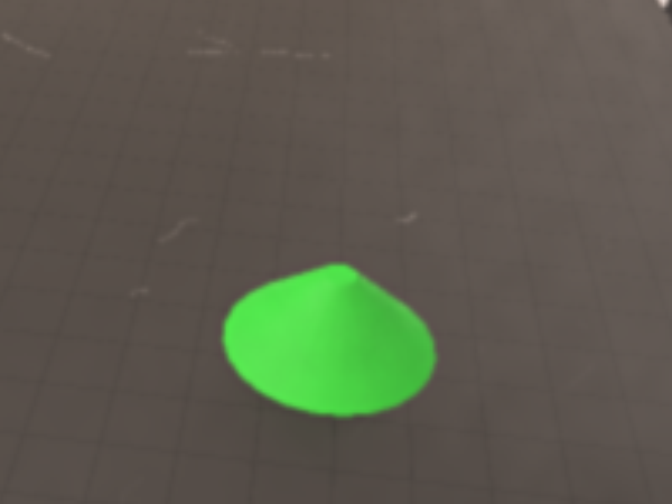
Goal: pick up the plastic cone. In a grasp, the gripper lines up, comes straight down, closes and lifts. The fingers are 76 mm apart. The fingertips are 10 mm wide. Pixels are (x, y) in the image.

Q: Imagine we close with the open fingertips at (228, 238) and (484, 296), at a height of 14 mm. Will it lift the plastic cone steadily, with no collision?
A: No.
